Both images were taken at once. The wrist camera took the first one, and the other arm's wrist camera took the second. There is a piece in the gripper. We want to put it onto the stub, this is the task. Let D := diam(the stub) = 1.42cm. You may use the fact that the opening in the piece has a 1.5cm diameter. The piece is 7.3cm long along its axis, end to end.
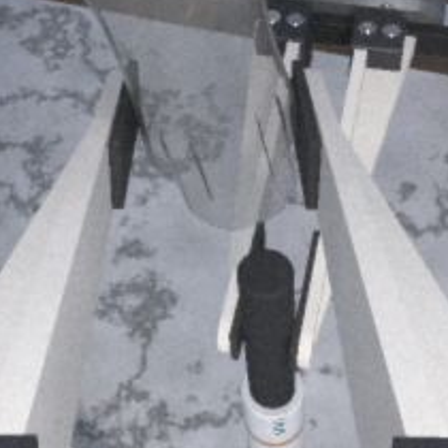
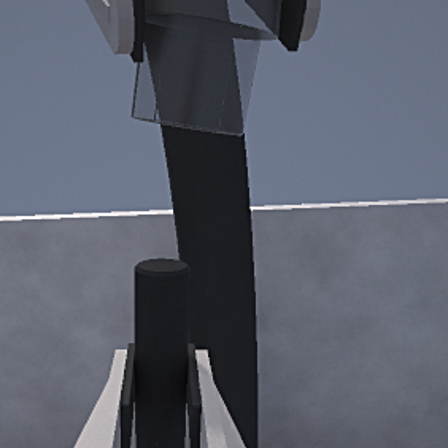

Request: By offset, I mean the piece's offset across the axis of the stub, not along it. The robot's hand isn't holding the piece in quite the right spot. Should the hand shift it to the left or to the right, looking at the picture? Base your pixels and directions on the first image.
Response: It should shift it to the right.
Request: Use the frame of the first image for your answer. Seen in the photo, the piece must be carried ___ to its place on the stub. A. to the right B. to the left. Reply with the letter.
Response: A
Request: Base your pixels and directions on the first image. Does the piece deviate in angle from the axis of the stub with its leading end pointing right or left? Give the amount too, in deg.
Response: right, 8.1 degrees
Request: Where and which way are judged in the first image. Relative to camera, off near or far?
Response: Far
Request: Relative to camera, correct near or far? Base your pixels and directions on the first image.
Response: Near
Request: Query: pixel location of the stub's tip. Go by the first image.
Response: (265, 271)
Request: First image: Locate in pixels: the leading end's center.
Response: (239, 180)
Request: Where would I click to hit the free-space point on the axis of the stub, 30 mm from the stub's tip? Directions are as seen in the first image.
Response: (260, 199)
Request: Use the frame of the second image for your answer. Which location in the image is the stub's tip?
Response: (162, 264)
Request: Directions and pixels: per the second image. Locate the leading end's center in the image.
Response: (186, 126)
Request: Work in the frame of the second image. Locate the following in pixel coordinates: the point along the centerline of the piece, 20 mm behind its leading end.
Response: (202, 26)
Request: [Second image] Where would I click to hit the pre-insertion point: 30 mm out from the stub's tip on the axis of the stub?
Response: (163, 137)
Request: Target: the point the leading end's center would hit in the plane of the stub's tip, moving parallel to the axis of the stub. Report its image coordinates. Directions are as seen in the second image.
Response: (183, 267)
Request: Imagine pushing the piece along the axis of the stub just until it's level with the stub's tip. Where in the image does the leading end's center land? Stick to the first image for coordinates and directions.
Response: (246, 259)
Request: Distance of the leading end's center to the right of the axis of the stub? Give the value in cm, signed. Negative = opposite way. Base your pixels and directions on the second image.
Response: 0.52
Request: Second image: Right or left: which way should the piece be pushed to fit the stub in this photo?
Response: It should be pushed to the left.
